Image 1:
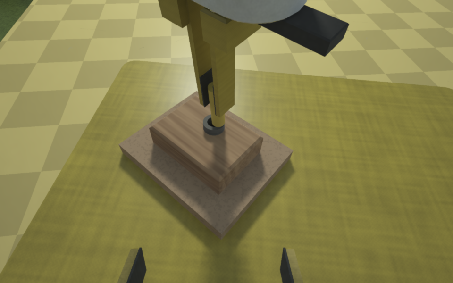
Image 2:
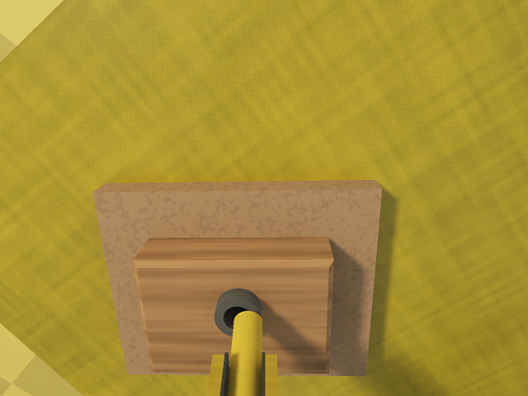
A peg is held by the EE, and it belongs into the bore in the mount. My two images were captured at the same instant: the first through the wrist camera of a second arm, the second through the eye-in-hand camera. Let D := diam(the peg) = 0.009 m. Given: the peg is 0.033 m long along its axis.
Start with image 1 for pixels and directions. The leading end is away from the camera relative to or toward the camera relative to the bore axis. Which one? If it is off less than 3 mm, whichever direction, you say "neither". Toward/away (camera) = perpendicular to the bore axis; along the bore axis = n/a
neither
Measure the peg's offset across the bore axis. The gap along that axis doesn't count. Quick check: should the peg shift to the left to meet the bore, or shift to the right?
It should shift to the left.
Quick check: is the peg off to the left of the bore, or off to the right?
It's off to the right.
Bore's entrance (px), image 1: (213, 121)
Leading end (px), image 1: (218, 121)
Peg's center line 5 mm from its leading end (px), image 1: (218, 117)
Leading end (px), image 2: (248, 321)
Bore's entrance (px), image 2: (237, 318)
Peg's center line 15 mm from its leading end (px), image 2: (246, 362)
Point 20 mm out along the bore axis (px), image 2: (229, 365)
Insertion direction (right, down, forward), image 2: [0.03, -0.34, 0.94]
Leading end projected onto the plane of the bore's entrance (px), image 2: (248, 316)
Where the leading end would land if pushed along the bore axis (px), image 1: (218, 124)
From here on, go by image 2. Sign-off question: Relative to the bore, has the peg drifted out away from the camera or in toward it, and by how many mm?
In toward the camera, 1.2 mm
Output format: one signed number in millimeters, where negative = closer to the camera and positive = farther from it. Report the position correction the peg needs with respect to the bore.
1.2
